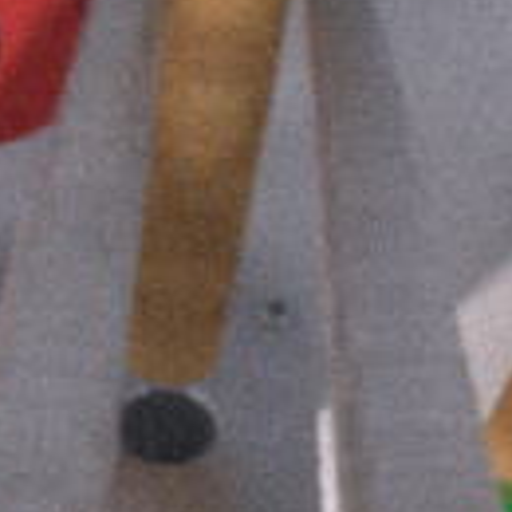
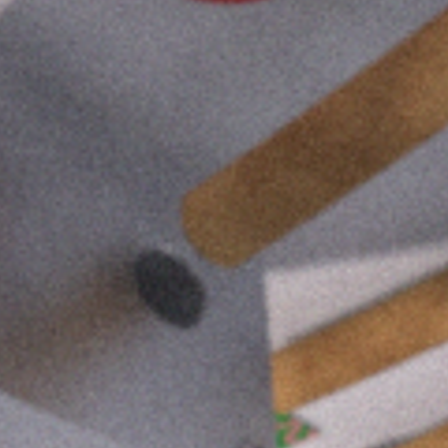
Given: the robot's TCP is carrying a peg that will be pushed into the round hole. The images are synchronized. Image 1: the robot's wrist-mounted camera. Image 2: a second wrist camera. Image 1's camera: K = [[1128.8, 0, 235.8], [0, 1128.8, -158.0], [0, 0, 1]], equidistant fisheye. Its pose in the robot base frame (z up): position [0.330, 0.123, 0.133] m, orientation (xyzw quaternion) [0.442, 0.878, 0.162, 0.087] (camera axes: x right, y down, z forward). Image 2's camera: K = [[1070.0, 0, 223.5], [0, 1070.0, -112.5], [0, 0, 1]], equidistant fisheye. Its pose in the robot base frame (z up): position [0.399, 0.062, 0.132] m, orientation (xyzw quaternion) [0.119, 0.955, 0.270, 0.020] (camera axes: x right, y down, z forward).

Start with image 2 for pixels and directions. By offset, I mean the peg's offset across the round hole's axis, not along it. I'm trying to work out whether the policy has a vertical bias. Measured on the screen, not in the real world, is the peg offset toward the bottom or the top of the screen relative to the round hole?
Top

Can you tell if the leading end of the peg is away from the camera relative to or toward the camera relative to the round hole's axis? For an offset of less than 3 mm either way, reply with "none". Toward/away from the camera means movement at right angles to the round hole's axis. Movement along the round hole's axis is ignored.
Away

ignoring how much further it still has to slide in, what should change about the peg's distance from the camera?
make it closer

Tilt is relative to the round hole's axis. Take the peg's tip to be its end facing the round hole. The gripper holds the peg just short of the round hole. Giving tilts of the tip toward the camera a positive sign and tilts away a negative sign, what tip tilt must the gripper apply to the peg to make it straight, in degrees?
-7°
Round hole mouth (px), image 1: [165, 424]
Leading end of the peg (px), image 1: [167, 360]
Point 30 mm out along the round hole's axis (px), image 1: [168, 267]
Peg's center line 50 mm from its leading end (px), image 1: [222, 40]
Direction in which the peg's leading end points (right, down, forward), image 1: [-0.15, 0.94, 0.29]
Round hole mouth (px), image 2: [171, 286]
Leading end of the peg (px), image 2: [202, 235]
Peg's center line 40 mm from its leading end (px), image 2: [417, 89]
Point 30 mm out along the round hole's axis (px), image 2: [314, 185]
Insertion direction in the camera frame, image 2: [-0.68, 0.64, 0.37]
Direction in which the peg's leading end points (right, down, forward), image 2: [-0.75, 0.61, 0.27]
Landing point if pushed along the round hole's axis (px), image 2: [170, 258]
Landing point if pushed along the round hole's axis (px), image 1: [166, 395]

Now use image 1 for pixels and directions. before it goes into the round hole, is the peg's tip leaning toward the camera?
yes

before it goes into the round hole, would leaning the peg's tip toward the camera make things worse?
yes
